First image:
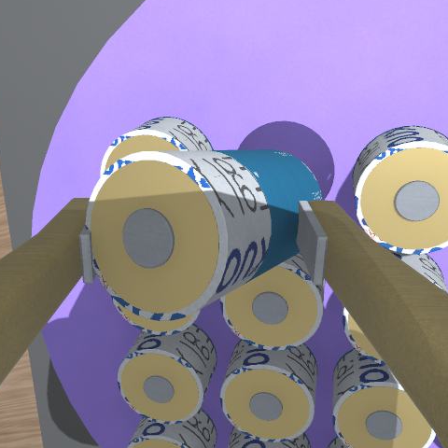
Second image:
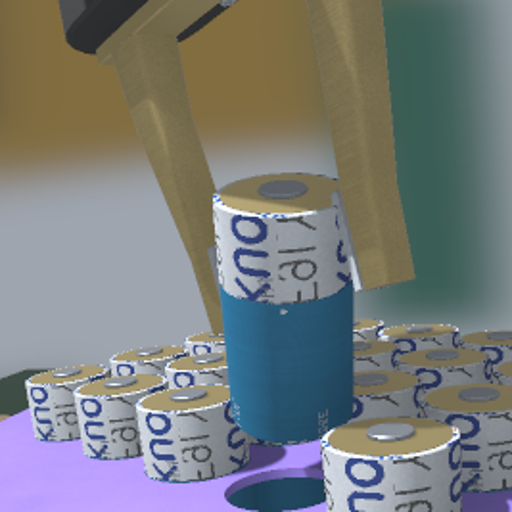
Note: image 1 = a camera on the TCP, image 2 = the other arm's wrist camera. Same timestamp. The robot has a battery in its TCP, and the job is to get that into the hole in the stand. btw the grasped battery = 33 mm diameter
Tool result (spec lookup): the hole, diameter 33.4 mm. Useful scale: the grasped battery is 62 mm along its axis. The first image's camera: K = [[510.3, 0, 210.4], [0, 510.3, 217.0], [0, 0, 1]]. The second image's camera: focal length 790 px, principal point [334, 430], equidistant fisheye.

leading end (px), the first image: [268, 205]
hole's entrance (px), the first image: [282, 171]
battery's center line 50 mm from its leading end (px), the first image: [180, 229]
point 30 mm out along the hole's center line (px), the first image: [271, 200]
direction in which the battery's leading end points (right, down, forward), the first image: [0.47, -0.12, 0.87]
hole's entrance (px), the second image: [284, 488]
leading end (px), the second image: [292, 408]
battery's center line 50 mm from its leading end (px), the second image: [284, 235]
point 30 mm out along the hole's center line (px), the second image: [273, 383]
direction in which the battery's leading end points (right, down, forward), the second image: [0.01, 0.81, 0.58]
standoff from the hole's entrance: 22.1 mm
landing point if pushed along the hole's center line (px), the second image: [299, 484]
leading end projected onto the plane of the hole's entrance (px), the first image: [277, 184]

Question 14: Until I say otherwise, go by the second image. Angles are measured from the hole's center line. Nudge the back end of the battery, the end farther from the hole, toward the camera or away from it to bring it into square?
Away from it

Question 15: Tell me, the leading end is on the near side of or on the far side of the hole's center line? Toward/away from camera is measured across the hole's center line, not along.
far side

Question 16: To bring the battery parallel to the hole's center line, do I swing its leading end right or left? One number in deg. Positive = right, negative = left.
2

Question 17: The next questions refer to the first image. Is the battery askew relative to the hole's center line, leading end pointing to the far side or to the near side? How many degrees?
far side, 7°
